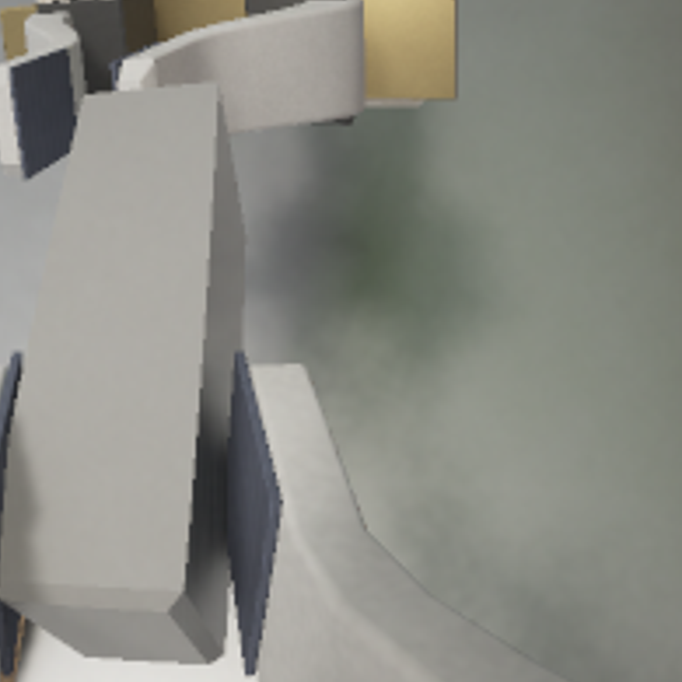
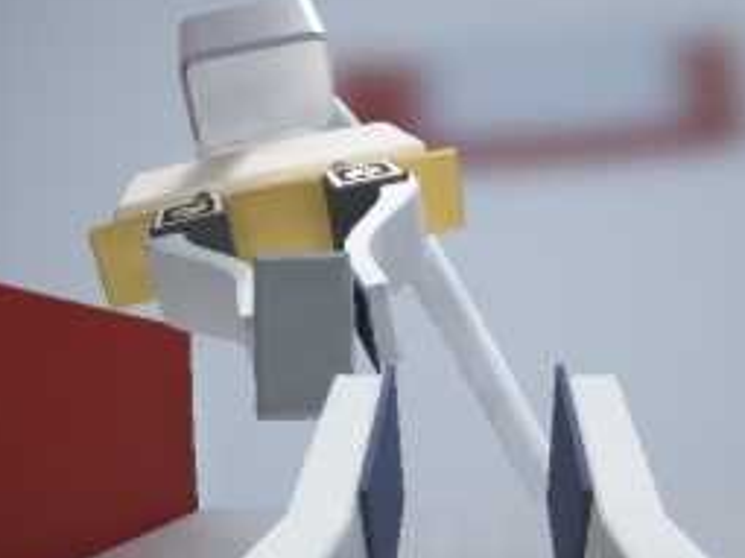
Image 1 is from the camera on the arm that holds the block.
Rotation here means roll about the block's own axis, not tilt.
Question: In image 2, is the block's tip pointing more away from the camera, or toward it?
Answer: toward
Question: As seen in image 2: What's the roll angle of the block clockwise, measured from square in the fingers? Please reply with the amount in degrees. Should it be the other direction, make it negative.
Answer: 12.8
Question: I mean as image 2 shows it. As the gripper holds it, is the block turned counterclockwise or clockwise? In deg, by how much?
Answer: clockwise, 12.8°
